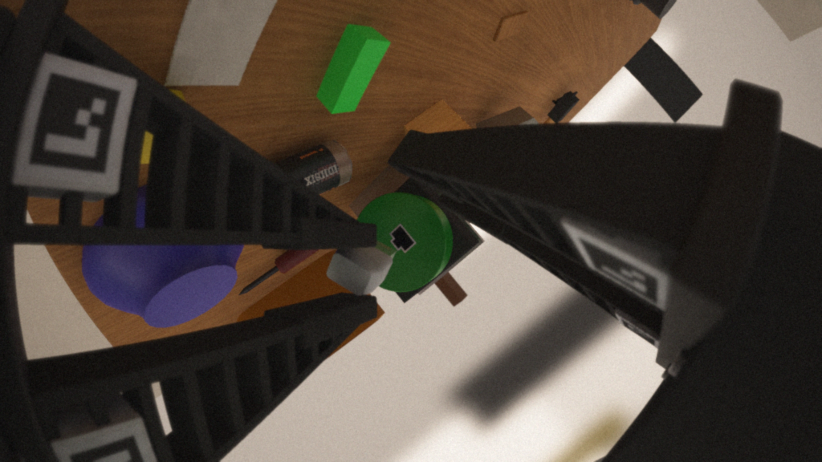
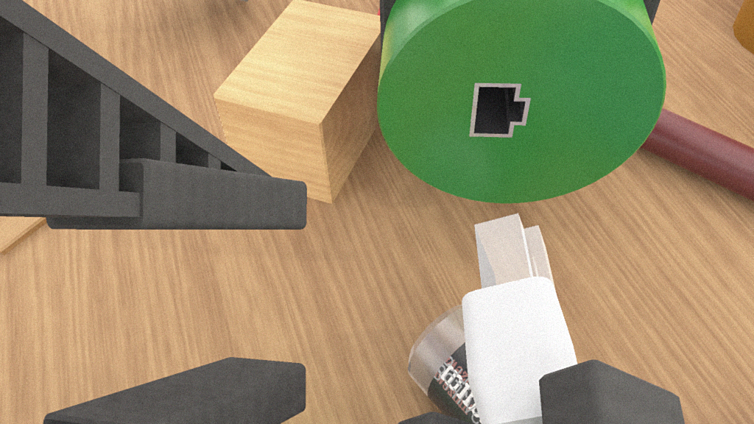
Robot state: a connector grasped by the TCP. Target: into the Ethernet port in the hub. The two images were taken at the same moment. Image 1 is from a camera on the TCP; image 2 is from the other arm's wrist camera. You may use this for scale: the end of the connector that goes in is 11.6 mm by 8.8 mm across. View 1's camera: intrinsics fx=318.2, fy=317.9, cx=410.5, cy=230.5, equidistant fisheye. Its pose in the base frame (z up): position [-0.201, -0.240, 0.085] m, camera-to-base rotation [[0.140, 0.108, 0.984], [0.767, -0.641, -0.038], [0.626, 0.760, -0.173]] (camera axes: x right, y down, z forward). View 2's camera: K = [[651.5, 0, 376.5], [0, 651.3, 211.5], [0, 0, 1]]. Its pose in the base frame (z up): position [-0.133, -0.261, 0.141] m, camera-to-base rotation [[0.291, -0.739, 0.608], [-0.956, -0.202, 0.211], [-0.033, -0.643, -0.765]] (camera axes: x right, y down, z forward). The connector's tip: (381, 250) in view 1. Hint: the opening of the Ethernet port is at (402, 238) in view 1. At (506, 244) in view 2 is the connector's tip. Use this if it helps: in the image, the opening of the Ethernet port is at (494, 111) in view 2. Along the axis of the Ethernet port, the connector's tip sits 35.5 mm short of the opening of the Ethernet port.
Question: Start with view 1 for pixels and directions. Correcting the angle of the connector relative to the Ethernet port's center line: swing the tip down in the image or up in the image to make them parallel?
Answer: Down
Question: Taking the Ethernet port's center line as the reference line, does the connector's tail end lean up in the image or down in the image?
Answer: Down
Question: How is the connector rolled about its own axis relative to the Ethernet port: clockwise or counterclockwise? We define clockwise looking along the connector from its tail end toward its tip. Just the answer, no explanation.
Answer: Counterclockwise
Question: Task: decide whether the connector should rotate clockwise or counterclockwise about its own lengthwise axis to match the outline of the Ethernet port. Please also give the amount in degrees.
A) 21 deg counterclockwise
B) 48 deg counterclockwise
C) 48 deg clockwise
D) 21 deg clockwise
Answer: D
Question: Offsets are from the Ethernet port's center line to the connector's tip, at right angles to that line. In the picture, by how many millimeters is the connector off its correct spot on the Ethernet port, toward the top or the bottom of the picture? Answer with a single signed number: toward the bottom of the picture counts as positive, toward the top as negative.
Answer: +4 mm
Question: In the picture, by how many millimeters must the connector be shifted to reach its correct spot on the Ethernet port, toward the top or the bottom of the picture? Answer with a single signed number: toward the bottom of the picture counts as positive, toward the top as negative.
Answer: -4 mm
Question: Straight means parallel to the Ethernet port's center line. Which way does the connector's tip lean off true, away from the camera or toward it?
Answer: Away
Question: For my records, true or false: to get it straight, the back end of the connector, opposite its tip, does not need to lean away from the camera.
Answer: False
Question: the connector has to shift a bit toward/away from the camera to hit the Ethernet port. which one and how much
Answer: away, 2 mm
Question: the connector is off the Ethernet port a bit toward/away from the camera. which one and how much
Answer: toward, 2 mm
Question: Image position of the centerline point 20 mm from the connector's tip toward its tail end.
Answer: (363, 263)
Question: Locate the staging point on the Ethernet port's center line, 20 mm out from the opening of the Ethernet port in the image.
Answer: (388, 240)
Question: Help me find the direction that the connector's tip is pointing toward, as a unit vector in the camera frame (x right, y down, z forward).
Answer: [0.24, -0.18, 0.95]
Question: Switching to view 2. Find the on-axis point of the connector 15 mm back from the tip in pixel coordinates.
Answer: (518, 321)
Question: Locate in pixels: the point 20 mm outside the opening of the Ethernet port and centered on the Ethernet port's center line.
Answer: (499, 188)
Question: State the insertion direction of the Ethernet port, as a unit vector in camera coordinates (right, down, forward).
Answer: [0.07, -0.77, 0.64]
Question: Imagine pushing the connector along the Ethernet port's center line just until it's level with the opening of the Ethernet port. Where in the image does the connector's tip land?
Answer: (495, 93)
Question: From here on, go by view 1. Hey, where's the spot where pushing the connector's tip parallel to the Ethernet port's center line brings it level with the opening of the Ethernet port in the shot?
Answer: (408, 244)
